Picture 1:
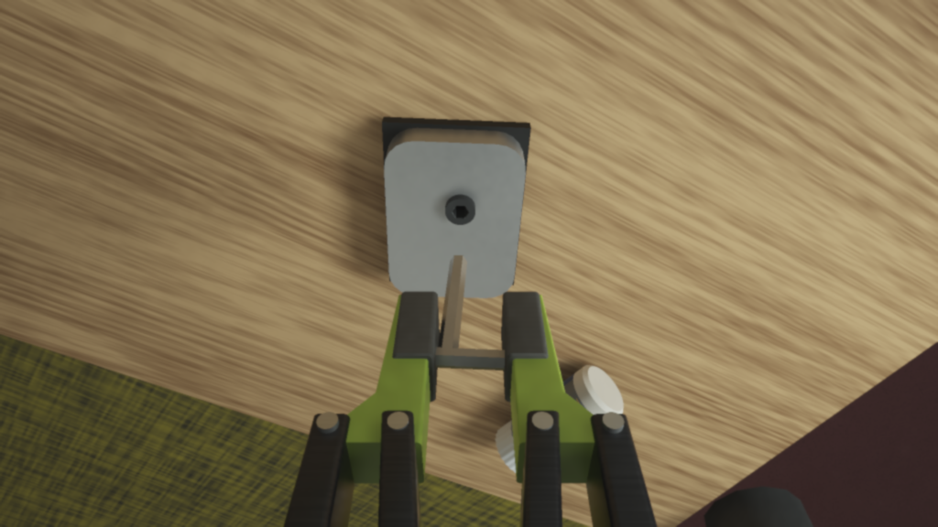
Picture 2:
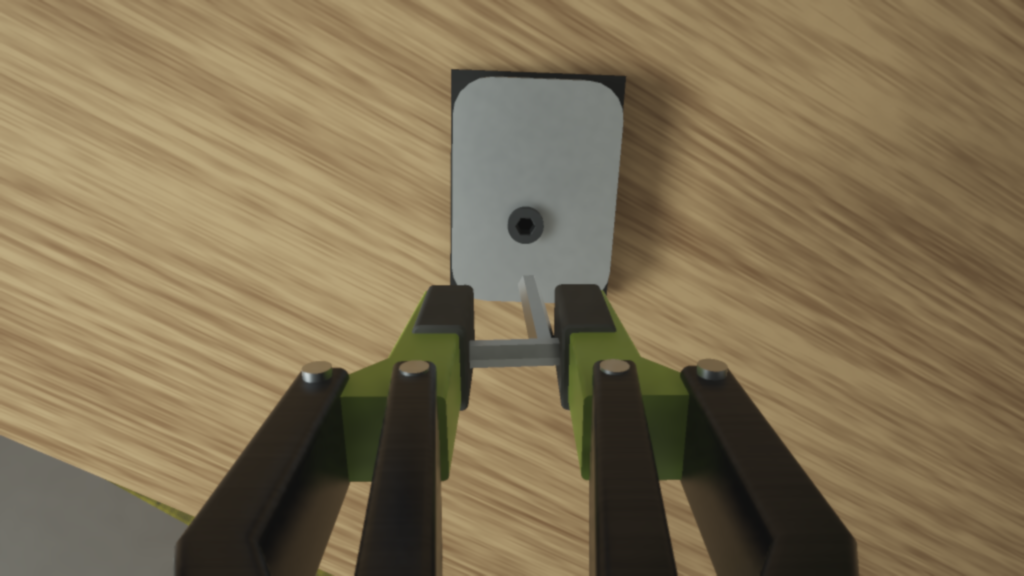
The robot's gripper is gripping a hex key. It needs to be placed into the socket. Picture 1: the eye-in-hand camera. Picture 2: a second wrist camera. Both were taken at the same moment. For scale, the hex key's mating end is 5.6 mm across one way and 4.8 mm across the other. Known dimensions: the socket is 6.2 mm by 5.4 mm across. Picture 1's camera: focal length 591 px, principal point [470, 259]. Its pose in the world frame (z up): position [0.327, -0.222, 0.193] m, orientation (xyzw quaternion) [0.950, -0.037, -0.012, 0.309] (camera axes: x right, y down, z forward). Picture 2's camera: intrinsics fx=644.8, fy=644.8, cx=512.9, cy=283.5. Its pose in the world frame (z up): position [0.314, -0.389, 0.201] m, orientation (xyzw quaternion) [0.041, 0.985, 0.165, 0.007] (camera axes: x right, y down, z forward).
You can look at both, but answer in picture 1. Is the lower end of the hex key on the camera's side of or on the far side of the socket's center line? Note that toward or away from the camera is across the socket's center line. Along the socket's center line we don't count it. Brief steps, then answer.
Picture 1: leading end at [458, 260], socket at [460, 212]
Picture 2: leading end at [528, 283], socket at [525, 226]
Let g be the gap along the axis, d the offset away from picture 1's camera, and s the offset to the right in picture 1
s ≈ -0.1 mm
In picture 1 it looks 15.6 mm out along the axis: 0.52 g + 0.85 d = 15.6
In picture 2 it looks 15.0 mm out along the axis: 0.24 g - 0.96 d - 0.1 s = 15.0
Solving: g = 39.4 mm, d = -5.8 mm
Final answer: camera's side
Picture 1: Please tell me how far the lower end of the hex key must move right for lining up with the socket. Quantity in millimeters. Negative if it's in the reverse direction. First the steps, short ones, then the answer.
Leading end at [458, 260], socket at [460, 212]
Gap along the axis ≈ 39.2 mm
Pushed straight in, it lands at [460, 199]
Its miss has a component of 0.3 px left
Scale that way ≈ 2.64 px/mm
Offset = 0.3 / 2.64 = 0.1 mm
Final answer: +0.1
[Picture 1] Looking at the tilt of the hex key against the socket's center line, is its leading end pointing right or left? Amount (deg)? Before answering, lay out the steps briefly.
Leading end at [458, 260]
30 mm back along its center line: [451, 323]
If it were straight, that would be at [457, 323]
The difference has a component of 5.9 px left
At about 3.56 px/mm, that's 5.9 / 3.56 = 1.7 mm
Its tail end leans asin(1.7 / 30) = 3° that way, so its leading end points right
Final answer: 3° right
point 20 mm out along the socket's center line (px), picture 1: [459, 241]
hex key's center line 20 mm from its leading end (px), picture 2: [534, 310]
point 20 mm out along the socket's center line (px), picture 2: [526, 243]
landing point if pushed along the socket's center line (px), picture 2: [525, 244]
